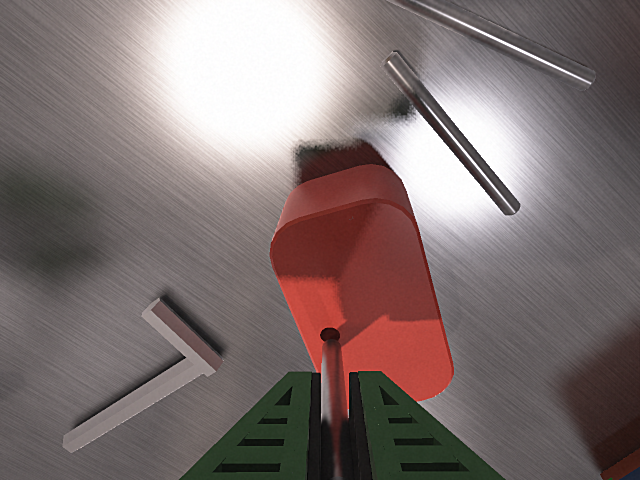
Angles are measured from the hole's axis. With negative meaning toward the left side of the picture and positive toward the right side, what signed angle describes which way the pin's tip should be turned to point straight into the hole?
+2°

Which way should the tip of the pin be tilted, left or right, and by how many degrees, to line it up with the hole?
Right, 2 degrees

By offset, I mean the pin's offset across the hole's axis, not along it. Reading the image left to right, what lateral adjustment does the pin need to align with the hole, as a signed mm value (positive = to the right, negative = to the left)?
-0.6 mm

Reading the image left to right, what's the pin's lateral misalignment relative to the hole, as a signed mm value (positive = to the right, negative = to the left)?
+0.6 mm

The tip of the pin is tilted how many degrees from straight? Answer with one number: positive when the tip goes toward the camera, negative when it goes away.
-18°

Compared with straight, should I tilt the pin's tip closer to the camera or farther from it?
Closer to the camera.

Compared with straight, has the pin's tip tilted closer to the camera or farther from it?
Farther from the camera.

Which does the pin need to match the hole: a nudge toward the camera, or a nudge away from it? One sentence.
It needs a nudge toward the camera.

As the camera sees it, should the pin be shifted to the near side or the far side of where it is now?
the near side

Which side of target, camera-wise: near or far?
Far.
